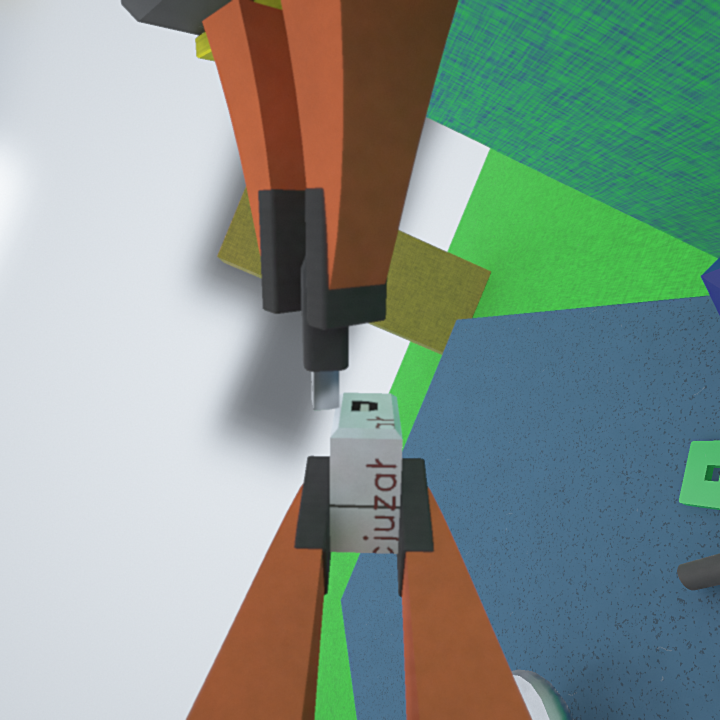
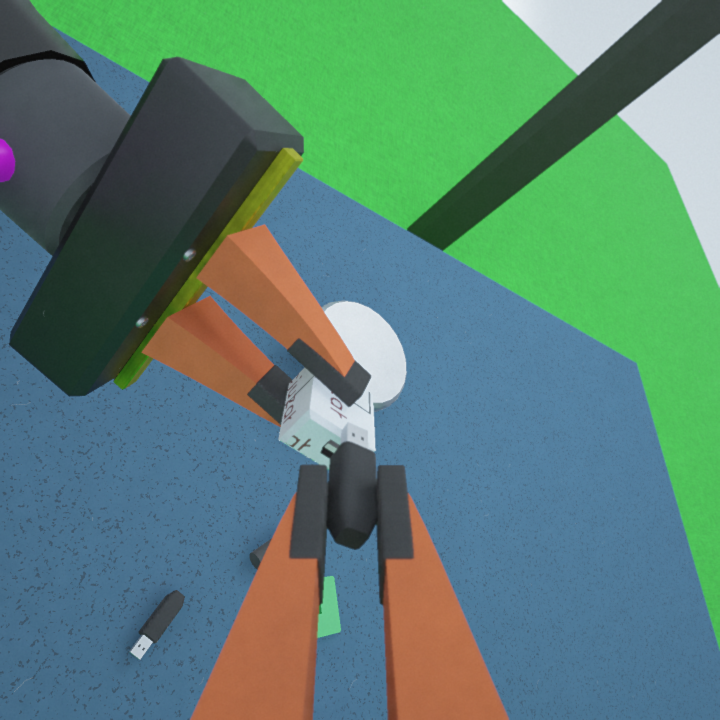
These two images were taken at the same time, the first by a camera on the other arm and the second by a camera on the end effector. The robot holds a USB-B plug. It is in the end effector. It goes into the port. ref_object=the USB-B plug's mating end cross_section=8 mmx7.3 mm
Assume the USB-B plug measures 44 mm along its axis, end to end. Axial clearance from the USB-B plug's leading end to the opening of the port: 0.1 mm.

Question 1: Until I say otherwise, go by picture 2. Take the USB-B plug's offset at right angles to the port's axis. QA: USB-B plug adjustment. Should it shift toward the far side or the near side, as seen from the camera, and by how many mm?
Far side, 8.9 mm
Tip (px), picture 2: (352, 432)
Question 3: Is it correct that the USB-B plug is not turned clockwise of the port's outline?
Yes
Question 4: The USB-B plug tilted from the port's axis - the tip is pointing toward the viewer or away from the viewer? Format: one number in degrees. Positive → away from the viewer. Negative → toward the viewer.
0.0
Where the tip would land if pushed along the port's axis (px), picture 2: (352, 432)
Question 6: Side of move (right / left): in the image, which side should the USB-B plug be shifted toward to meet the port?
Left
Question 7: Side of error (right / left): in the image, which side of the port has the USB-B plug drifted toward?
Right
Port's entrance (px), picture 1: (364, 406)
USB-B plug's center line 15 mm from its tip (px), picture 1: (325, 354)
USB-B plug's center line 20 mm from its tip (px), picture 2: (352, 474)
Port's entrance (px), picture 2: (332, 450)
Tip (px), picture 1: (325, 405)
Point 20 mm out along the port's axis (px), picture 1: (365, 338)
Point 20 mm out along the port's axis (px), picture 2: (330, 493)
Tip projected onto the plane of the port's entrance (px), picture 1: (325, 405)
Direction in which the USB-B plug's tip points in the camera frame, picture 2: [-0.01, -0.54, 0.84]
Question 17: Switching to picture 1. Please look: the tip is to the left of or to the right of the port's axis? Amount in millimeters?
11.2 mm left
